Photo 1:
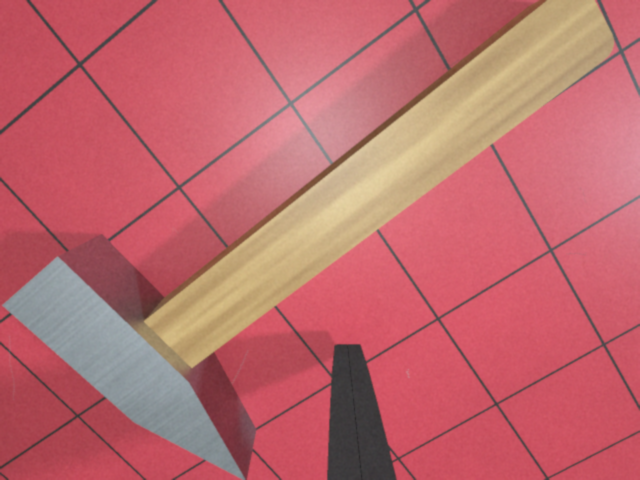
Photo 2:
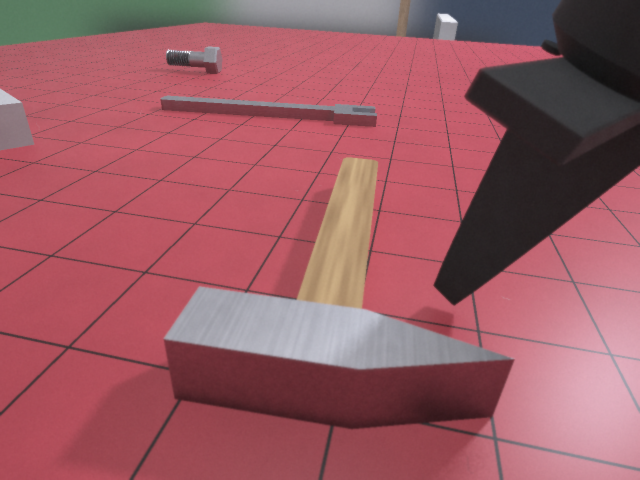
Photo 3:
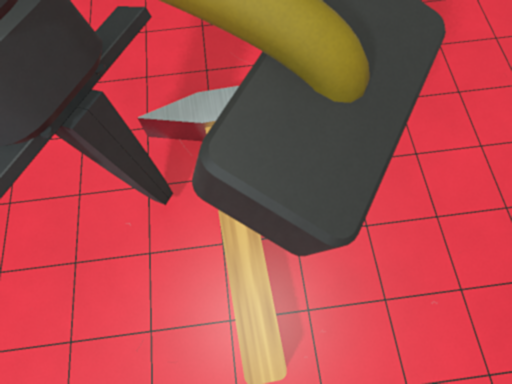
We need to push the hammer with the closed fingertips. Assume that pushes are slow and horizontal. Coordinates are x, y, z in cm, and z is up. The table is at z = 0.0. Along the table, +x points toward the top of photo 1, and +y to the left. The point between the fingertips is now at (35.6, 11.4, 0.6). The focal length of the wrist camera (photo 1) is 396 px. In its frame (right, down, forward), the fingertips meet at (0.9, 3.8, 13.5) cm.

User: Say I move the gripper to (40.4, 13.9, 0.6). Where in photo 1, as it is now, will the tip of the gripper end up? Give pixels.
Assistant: (270, 216)

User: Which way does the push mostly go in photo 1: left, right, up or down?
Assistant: up

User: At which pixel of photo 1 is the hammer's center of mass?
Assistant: (161, 334)

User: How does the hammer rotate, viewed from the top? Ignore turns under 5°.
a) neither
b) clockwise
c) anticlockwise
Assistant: c

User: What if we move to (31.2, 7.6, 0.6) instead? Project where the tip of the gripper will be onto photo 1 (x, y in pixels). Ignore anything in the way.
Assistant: (446, 456)

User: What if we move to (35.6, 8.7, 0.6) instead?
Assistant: (426, 351)

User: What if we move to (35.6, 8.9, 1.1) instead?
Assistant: (424, 360)
